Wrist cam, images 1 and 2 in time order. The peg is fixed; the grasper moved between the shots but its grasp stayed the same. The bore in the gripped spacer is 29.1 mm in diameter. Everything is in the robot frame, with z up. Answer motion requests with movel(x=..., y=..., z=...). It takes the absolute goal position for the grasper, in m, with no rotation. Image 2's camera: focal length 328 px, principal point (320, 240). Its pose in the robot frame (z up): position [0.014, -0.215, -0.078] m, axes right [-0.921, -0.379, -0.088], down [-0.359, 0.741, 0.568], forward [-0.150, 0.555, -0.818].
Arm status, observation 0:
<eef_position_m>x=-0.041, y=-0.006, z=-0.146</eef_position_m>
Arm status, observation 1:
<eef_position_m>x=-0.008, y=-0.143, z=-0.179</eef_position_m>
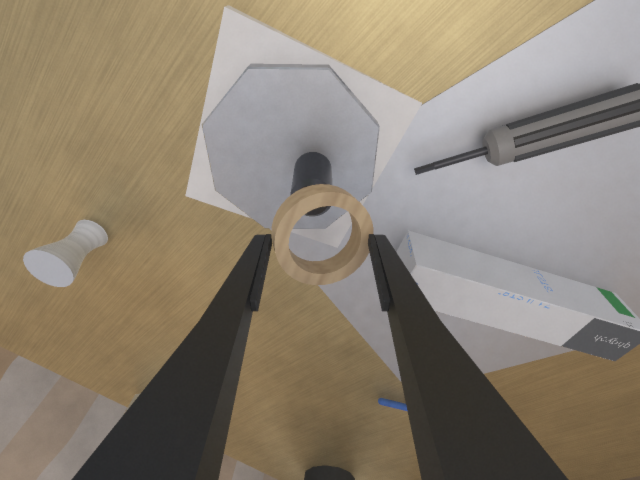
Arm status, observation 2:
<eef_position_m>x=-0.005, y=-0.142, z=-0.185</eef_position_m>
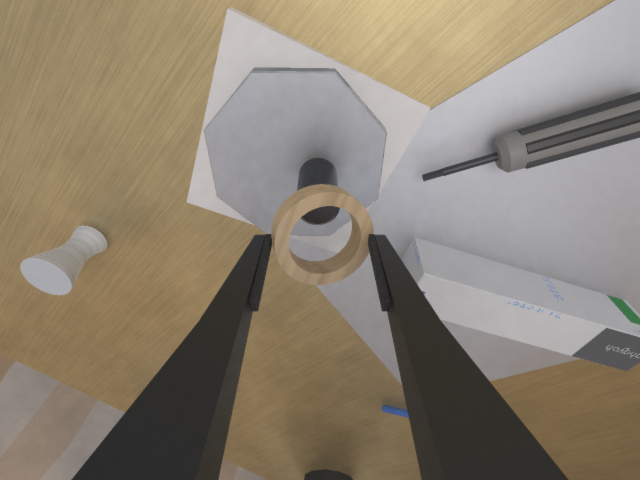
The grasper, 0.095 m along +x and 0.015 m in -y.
movel(x=0.090, y=-0.157, z=-0.185)
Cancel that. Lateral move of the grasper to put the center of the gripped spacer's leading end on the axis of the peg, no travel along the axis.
movel(x=-0.003, y=-0.145, z=-0.185)
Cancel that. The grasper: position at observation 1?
x=-0.008, y=-0.143, z=-0.179
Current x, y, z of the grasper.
x=-0.005, y=-0.142, z=-0.185
